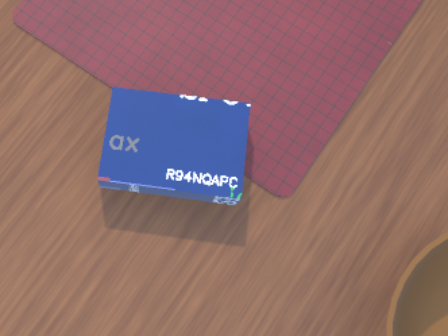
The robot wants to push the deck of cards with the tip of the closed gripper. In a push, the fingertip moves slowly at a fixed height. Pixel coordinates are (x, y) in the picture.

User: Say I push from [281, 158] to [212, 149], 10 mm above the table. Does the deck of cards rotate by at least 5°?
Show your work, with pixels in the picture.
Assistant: In the picture, it goes mostly left.
The center of mass is at [174, 145].
The push's line passes through the center of mass.
Pushing left, through the center of mass, slides it with almost no turn.
Answer: No.
